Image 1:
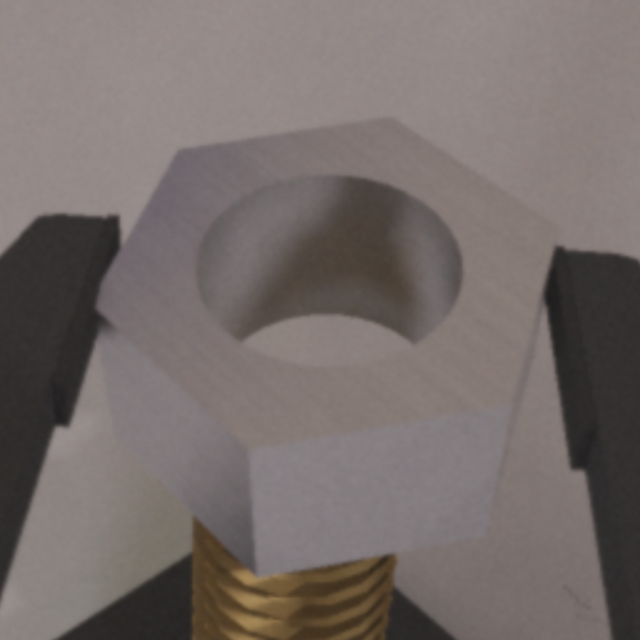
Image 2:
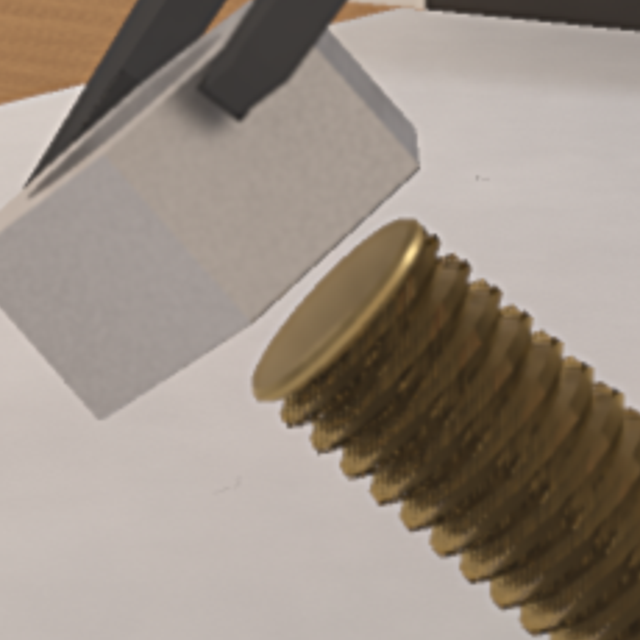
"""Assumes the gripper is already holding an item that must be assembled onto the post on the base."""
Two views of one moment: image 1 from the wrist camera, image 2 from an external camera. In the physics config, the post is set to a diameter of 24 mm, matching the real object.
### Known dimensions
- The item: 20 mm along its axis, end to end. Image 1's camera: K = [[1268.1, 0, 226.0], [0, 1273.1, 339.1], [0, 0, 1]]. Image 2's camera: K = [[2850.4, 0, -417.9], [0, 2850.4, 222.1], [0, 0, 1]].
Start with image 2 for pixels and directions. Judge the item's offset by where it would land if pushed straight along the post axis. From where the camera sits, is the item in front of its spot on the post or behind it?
behind

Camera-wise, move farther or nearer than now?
Nearer

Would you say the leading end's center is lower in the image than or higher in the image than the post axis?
Lower

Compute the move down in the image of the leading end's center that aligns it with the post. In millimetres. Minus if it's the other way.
-2

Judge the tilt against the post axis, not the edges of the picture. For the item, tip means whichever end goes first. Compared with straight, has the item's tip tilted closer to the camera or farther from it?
Closer to the camera.

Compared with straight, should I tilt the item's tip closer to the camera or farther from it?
Farther from the camera.
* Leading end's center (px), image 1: (326, 402)
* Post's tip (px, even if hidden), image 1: (300, 450)
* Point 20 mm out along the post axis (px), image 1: (310, 305)
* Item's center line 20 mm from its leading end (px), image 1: (328, 267)
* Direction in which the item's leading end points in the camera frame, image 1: [0.05, 0.66, 0.75]
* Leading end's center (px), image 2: (261, 274)
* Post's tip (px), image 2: (328, 303)
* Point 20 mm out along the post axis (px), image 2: (171, 169)
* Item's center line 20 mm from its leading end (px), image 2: (126, 119)
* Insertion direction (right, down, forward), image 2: [0.76, 0.65, -0.01]
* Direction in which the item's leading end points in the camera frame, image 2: [0.66, 0.75, -0.03]
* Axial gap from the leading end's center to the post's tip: 6 mm
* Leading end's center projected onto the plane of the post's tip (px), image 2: (312, 317)
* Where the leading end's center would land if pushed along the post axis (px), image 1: (322, 445)
